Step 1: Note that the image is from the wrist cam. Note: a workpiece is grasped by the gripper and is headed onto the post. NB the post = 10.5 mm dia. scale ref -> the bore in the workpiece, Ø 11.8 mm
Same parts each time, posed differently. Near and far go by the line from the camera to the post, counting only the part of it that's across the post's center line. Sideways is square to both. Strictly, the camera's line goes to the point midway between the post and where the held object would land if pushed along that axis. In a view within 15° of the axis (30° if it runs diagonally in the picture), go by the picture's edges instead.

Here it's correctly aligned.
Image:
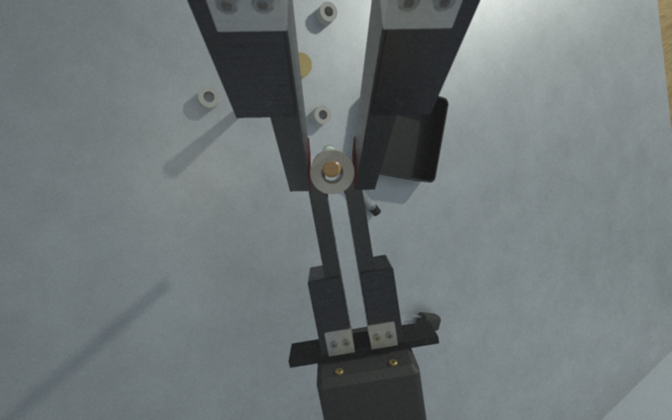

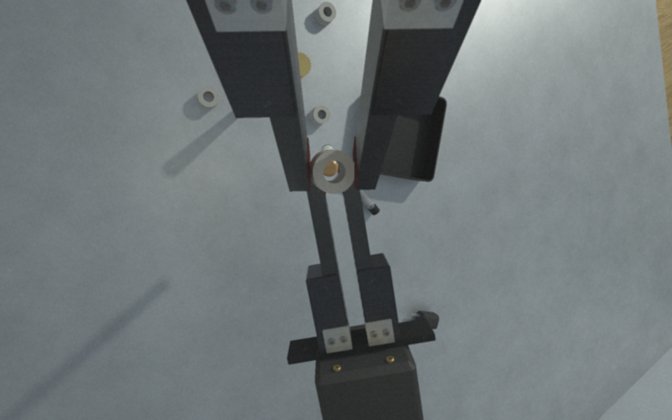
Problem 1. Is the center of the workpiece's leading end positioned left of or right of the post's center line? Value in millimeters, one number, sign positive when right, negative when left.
0
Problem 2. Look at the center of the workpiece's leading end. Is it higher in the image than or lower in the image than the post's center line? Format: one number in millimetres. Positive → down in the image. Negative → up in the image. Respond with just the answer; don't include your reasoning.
0
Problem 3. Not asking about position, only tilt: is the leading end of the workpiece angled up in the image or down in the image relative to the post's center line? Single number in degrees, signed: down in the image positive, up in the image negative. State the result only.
+2
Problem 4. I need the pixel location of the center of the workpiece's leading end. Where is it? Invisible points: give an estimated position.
(329, 170)

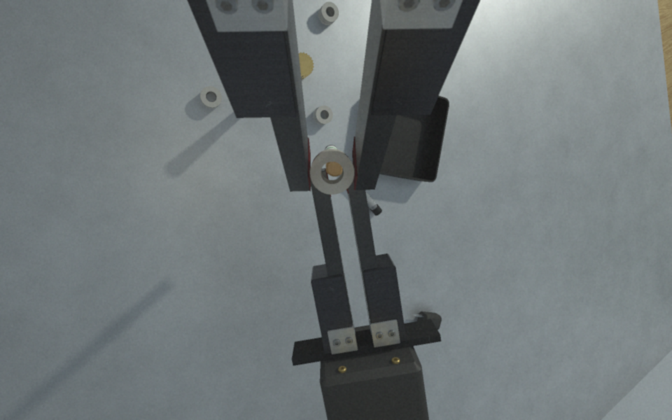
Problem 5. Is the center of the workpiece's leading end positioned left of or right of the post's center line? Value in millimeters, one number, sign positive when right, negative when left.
-2
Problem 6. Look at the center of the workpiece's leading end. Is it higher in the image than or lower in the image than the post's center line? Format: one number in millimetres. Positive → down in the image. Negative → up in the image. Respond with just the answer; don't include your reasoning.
0
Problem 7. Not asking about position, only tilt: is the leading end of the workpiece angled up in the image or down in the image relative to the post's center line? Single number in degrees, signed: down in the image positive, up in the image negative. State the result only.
-2
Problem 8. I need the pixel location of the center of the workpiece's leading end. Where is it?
(331, 169)

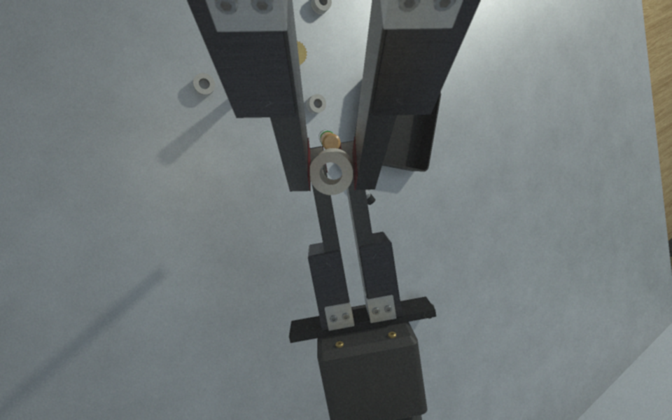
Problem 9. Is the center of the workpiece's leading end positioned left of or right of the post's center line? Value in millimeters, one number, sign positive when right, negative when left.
0
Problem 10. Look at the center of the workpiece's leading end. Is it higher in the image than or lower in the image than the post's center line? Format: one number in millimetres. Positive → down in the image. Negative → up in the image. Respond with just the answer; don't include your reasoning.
+14
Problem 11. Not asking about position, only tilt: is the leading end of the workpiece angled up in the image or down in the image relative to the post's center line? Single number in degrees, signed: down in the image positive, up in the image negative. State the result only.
-5
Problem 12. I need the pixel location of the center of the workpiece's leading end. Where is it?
(333, 168)

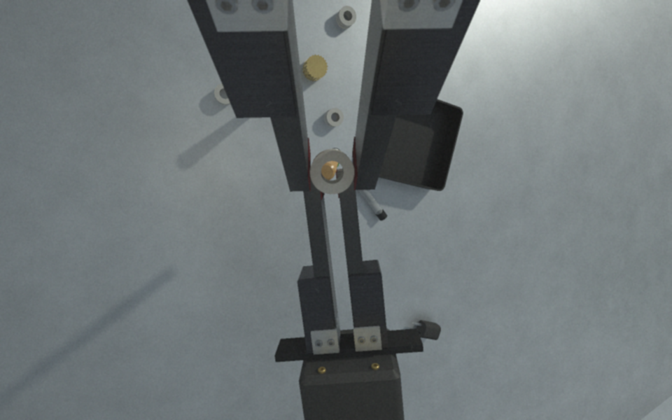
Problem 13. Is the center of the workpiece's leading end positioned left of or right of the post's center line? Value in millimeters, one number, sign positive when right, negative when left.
+4
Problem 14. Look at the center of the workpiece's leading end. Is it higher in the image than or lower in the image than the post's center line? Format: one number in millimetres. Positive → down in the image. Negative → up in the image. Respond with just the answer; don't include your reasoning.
-2
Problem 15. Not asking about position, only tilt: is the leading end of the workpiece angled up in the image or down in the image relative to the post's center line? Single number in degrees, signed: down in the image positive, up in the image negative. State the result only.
0
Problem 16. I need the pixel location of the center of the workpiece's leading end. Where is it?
(331, 169)

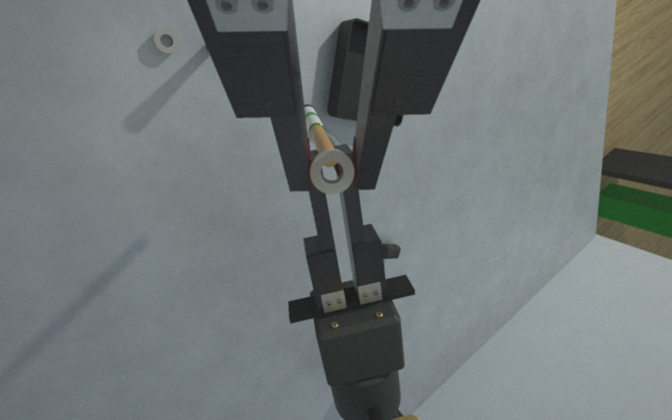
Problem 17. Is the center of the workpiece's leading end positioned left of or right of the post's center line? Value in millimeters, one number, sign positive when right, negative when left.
-2
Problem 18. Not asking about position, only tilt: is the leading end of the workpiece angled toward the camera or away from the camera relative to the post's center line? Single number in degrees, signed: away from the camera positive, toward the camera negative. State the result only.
+16
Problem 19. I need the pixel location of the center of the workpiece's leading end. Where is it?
(331, 169)

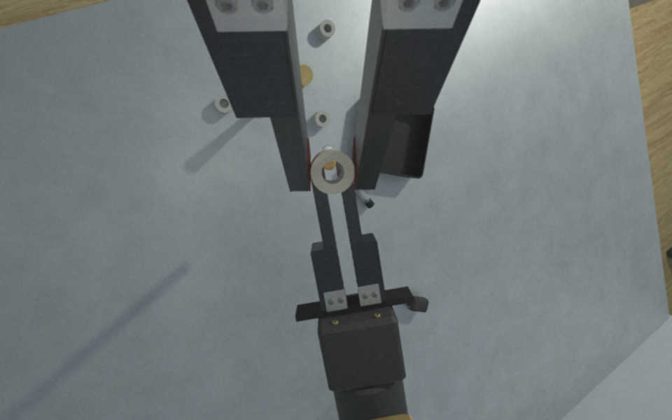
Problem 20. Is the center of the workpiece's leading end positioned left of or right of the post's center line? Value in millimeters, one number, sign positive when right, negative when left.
0
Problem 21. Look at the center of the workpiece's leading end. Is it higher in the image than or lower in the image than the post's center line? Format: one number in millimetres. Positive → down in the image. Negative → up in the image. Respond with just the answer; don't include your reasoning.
-3
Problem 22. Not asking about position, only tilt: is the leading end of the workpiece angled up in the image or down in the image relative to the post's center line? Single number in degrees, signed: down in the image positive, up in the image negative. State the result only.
0
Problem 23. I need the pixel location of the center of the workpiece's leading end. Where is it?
(330, 169)

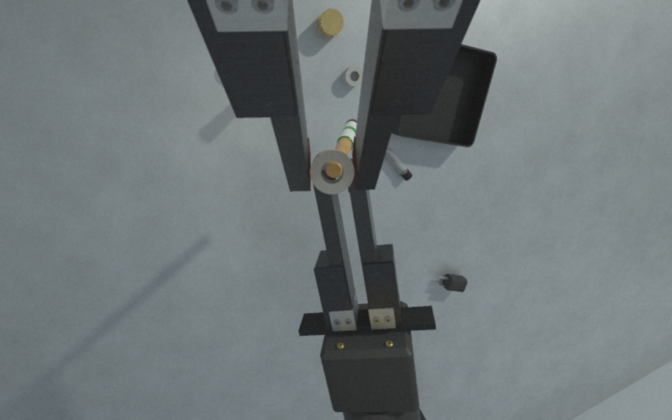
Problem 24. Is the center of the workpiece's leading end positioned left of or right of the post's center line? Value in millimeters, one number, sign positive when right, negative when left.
-1
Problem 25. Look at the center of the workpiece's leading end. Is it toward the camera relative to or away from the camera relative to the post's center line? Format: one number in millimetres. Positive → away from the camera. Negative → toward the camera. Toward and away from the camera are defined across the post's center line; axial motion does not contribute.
-3
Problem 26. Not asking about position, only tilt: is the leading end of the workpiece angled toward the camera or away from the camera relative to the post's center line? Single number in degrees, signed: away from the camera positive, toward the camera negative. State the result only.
+13
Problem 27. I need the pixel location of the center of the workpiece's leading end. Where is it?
(331, 169)
